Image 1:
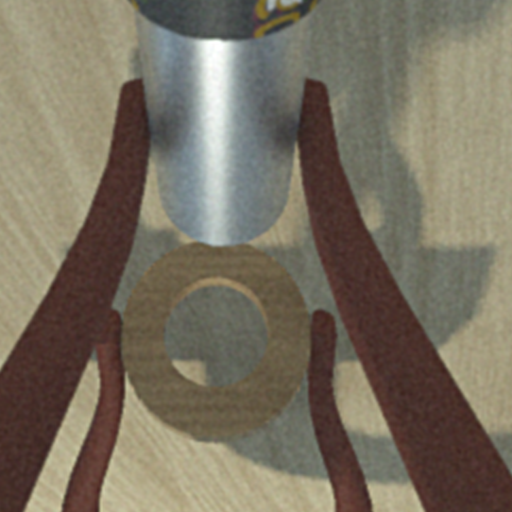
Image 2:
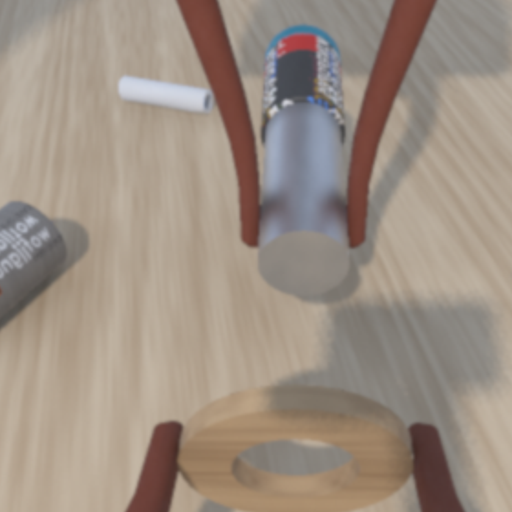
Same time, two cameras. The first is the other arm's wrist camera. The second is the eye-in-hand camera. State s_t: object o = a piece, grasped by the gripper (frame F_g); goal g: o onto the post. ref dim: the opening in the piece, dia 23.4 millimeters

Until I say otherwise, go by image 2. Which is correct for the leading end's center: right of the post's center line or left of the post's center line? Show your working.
Leading end at [295, 447], post at [303, 265]
Gap along the axis ≈ 54.2 mm
Pushed straight on, it lands at [296, 244]
Its miss has a component of 6.9 px left
Scale that way ≈ 4.11 px/mm
Offset = 6.9 / 4.11 = 1.7 mm
Final answer: left
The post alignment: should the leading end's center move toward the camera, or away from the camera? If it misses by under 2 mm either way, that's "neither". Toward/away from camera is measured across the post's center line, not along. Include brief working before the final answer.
Image 2: leading end at [295, 447], post at [303, 265]
Image 1: leading end at [215, 329], post at [223, 182]
Let g be the gap along the axis, d the offset away from image 2's camera, and s the offset to the right in image 2
s ≈ -1.7 mm
In image 2 it looks 33.7 mm out along the axis: 0.71 g + 0.7 d + 0.01 s = 33.7
In image 1 it looks 31.7 mm out along the axis: 0.47 g - 0.88 d + 0.01 s = 31.7
Solving: g = 54.4 mm, d = -7.0 mm
Final answer: away
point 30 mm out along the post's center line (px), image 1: [223, 254]
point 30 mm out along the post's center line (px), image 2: [303, 363]
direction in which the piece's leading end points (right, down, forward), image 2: [0.01, -0.78, 0.63]
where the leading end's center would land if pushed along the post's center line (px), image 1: [213, 219]
